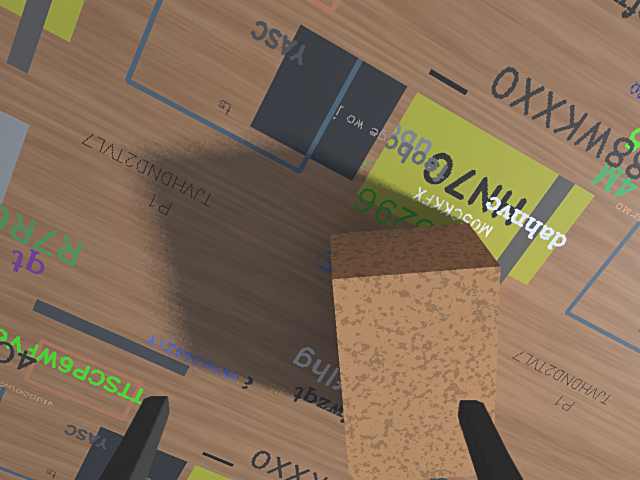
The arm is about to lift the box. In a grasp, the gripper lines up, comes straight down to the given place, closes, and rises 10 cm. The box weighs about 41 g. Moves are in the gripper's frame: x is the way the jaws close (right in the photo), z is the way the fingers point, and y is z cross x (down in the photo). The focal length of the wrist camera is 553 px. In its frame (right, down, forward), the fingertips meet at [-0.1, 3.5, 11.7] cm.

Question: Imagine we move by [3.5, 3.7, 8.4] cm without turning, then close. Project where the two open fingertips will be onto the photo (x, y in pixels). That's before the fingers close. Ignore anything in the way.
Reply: [326, 343] and [488, 345]

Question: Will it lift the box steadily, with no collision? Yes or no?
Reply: Yes

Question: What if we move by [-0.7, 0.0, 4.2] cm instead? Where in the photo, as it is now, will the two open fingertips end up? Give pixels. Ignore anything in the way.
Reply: [182, 307] and [400, 310]

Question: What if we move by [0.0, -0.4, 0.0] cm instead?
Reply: [167, 390] and [460, 394]
